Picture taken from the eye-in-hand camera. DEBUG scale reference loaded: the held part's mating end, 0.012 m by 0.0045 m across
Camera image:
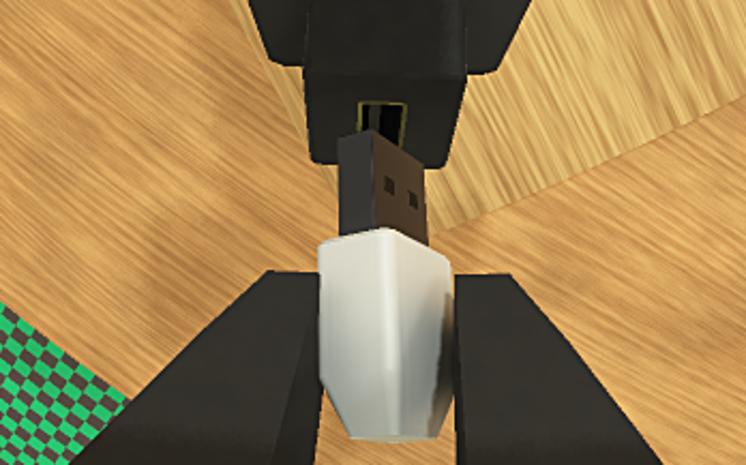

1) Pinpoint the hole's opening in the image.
[381, 126]

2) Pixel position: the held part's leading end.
[382, 150]

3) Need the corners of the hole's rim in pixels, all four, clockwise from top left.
[362, 102], [403, 104], [397, 148], [361, 146]

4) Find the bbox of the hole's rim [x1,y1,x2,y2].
[361, 102, 403, 148]

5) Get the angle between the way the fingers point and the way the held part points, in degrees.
39°

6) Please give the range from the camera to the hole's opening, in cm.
10.7 cm

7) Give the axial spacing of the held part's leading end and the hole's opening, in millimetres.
6.8 mm

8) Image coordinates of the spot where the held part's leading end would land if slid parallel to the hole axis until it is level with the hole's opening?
[383, 98]

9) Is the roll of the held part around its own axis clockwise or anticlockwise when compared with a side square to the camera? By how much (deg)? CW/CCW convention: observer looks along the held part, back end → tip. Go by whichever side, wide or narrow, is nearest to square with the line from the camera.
Anticlockwise, 30°

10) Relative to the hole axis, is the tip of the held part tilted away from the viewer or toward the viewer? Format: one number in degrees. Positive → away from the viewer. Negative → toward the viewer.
0

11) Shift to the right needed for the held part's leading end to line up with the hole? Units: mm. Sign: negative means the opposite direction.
-0.2

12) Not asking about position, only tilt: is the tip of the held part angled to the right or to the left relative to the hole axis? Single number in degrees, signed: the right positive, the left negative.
-4

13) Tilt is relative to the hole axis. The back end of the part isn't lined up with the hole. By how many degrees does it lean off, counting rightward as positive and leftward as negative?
+4°

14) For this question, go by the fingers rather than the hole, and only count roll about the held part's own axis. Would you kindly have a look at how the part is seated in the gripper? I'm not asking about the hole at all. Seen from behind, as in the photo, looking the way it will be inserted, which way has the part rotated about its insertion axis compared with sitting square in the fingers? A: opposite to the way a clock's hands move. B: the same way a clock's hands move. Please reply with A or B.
A

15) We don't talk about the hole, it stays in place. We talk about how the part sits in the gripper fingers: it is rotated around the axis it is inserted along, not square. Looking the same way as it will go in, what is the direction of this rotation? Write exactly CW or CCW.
CCW

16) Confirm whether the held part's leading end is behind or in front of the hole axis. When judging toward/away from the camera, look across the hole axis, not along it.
In front

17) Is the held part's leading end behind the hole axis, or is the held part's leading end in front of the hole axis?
In front

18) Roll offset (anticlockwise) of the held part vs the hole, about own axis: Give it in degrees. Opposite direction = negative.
33
